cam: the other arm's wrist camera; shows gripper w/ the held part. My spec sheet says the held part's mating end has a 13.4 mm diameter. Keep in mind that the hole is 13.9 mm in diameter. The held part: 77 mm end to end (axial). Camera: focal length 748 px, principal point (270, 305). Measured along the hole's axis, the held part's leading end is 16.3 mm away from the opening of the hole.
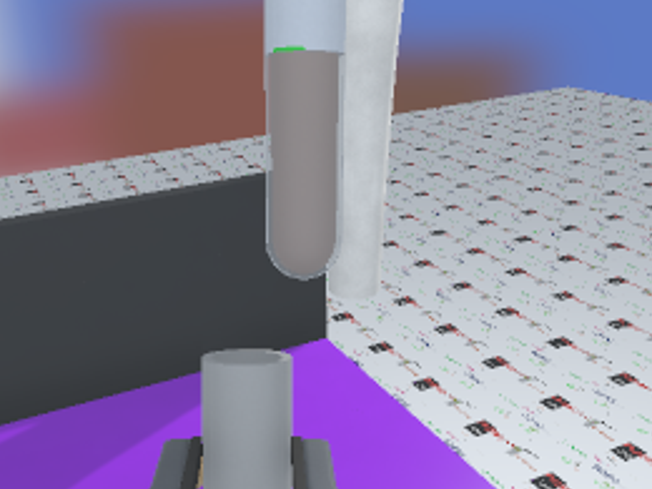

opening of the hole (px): (246, 356)
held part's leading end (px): (303, 277)
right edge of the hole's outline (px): (282, 356)
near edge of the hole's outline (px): (245, 363)
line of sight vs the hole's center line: 80°
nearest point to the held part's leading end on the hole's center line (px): (246, 273)
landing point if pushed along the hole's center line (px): (303, 367)

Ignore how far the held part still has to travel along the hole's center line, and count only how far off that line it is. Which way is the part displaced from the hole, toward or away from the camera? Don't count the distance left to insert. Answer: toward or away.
toward

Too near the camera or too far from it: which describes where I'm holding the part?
Too near the camera.

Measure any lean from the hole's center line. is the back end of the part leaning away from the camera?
no

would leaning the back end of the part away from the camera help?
yes

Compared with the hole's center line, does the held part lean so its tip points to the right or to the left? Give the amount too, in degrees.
0°
